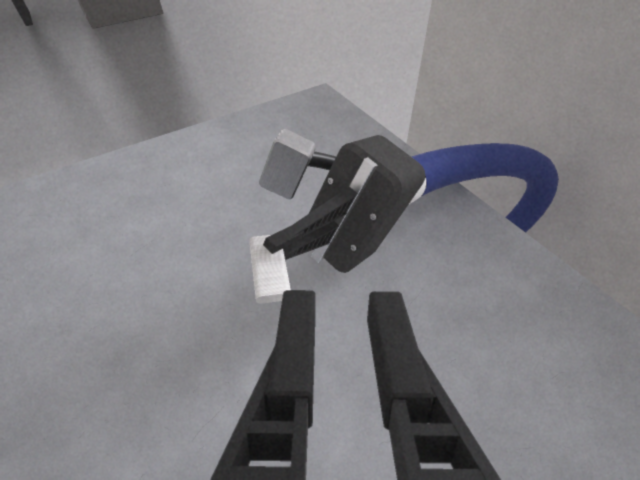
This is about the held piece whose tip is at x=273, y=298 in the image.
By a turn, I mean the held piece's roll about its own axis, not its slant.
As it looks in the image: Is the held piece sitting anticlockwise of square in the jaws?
Yes

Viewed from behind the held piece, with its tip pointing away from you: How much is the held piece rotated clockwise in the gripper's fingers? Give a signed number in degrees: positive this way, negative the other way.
18

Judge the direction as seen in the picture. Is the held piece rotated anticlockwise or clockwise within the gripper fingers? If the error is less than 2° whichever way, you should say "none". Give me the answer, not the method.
Anticlockwise

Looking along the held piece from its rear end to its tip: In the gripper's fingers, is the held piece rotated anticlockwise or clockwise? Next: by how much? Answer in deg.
Clockwise, 18°

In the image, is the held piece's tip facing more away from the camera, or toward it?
Toward
